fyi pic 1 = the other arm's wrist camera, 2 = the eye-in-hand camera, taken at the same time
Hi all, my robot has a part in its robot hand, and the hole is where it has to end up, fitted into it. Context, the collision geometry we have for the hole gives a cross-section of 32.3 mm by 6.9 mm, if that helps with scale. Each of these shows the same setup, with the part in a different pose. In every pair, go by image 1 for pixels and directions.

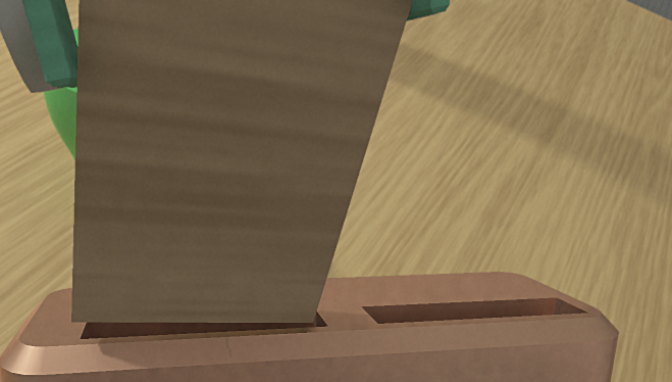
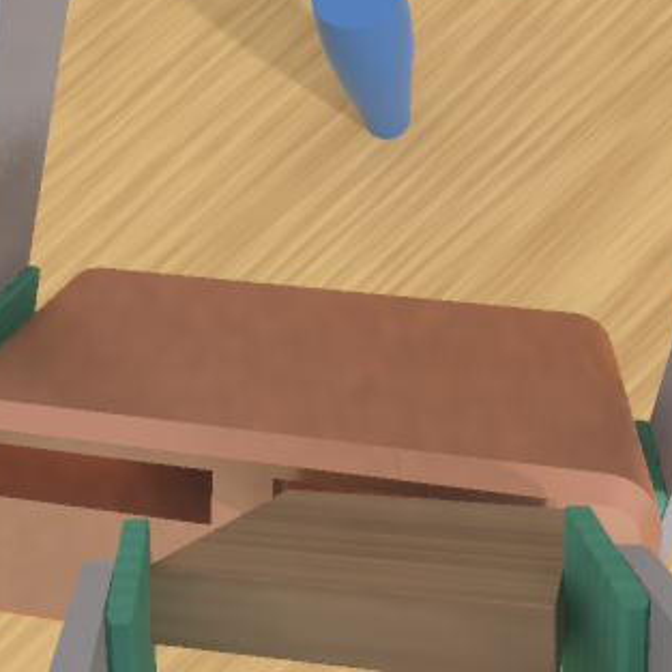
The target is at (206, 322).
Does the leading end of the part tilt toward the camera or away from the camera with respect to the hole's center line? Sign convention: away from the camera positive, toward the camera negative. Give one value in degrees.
+19

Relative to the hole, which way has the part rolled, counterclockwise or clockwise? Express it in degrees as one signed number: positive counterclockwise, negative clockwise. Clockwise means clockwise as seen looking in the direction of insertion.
+6

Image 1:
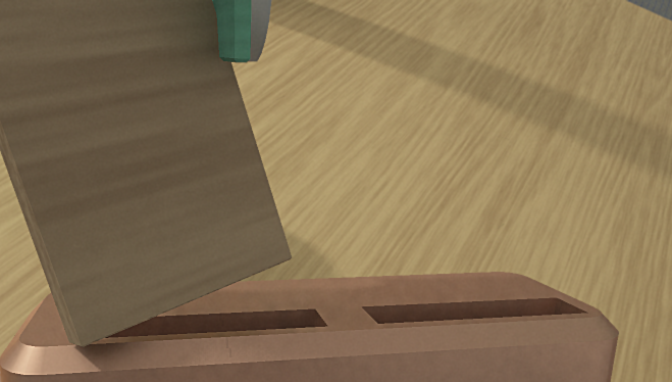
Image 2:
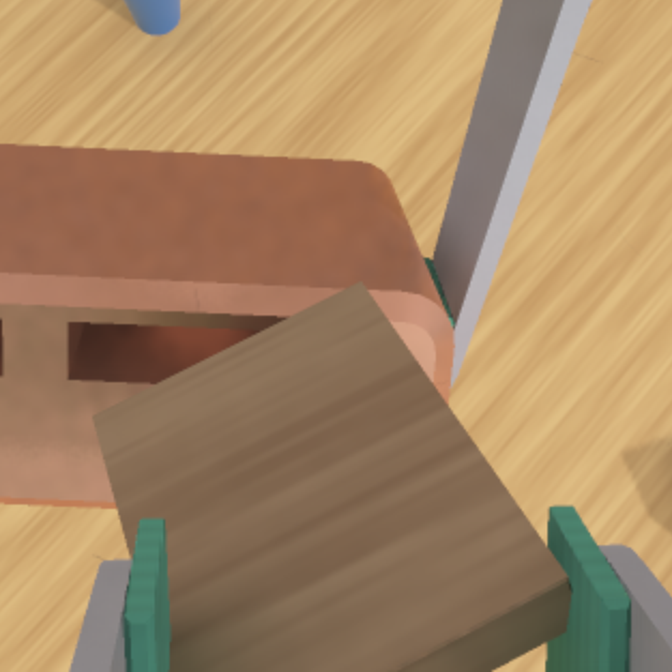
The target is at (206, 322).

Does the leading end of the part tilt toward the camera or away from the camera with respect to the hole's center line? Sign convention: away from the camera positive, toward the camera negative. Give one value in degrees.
-9

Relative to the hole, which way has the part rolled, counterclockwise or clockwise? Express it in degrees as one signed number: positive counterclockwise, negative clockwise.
+26

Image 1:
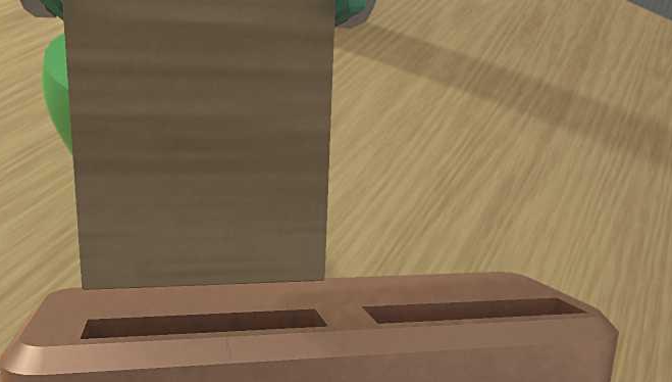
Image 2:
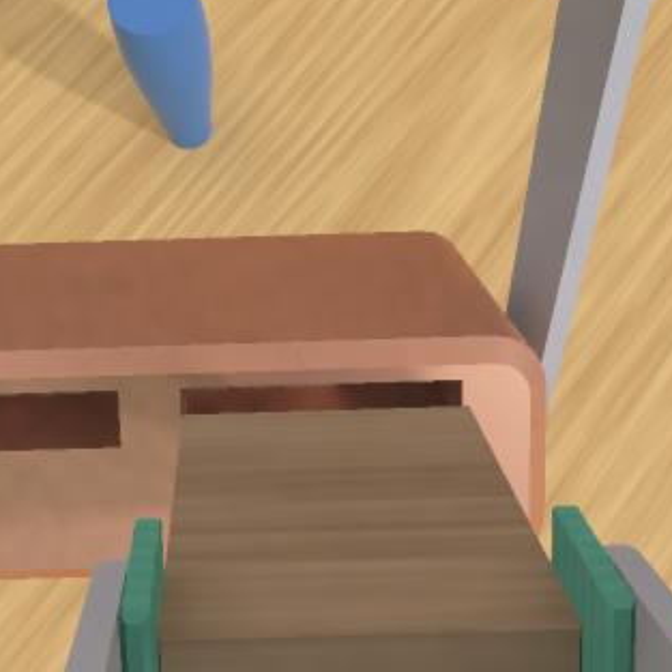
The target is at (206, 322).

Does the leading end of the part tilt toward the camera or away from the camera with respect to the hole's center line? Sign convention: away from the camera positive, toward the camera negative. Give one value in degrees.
0

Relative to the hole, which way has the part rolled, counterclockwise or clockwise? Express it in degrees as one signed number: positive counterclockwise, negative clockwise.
0

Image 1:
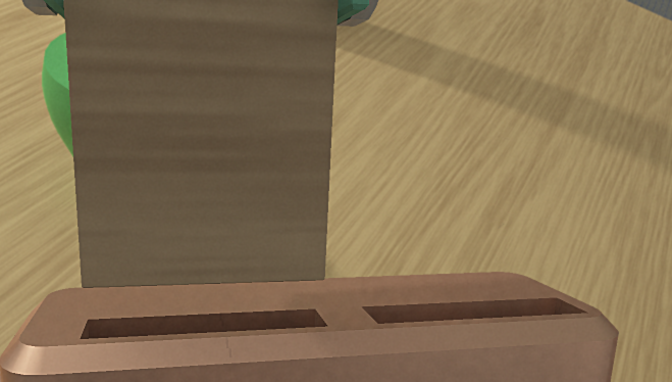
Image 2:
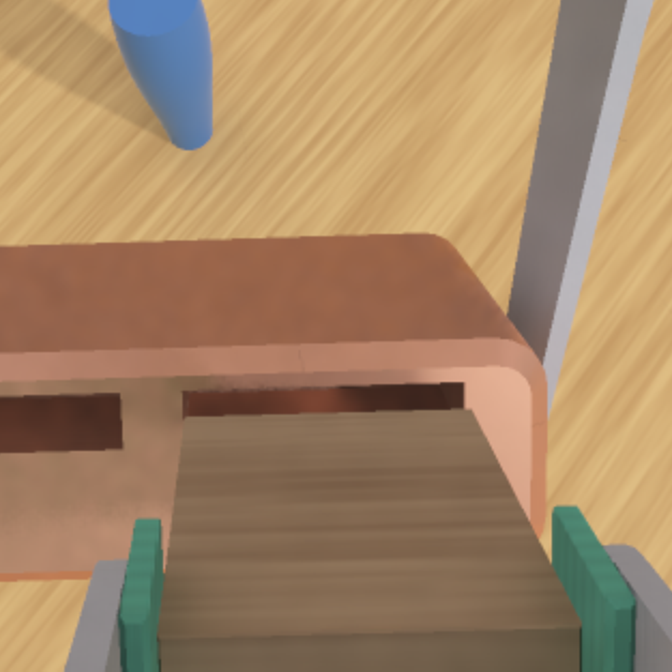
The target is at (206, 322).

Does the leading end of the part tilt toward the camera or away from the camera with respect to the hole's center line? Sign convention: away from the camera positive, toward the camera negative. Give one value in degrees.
+1

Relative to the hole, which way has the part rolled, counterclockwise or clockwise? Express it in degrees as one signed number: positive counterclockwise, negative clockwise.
0

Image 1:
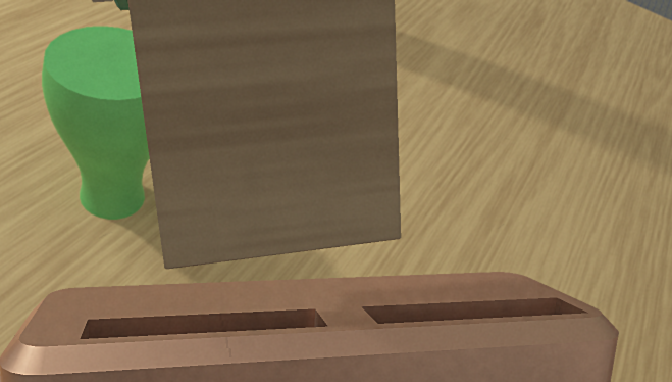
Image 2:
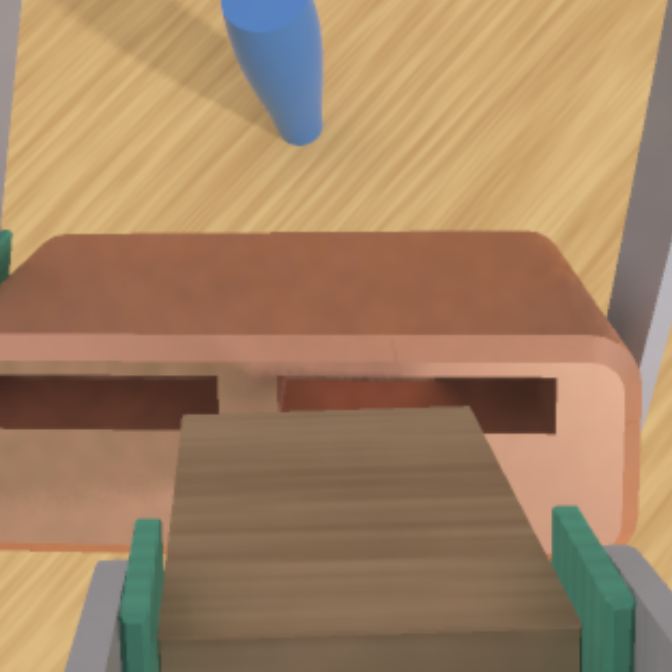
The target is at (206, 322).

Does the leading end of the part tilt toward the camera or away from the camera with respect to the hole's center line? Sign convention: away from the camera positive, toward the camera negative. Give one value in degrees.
+1

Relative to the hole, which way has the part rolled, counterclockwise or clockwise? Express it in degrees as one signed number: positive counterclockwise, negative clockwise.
0

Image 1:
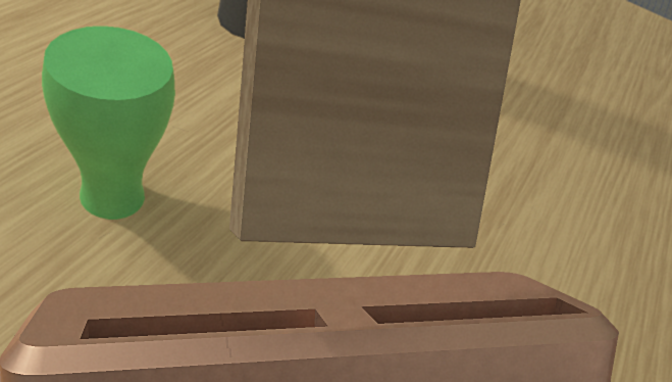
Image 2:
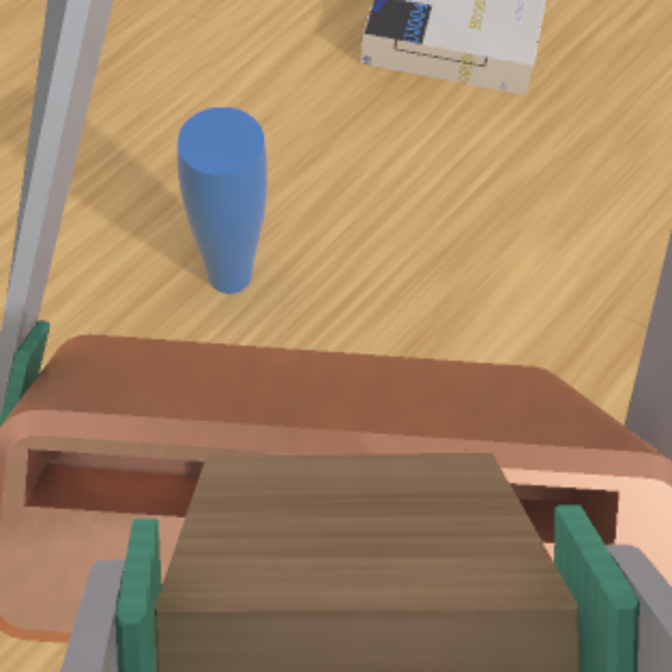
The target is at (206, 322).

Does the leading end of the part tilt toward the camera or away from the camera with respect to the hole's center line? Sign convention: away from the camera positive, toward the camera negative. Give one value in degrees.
-1

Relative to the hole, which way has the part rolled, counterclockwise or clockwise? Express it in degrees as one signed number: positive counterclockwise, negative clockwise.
+6
